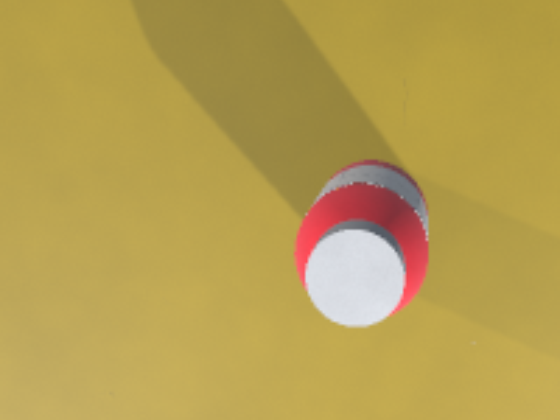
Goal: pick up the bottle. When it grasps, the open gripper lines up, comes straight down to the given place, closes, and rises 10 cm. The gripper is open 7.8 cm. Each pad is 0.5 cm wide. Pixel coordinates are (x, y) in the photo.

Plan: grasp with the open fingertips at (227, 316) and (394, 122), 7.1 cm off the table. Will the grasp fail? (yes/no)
yes
